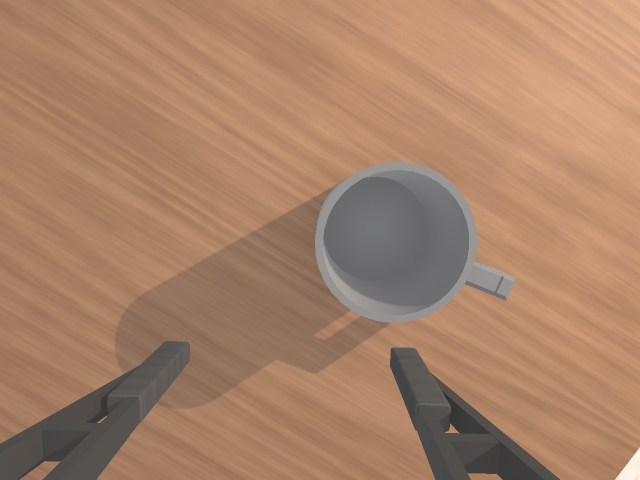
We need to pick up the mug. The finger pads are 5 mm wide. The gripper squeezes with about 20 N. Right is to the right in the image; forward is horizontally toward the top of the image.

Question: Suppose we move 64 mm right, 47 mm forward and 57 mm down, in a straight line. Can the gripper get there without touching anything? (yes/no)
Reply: no
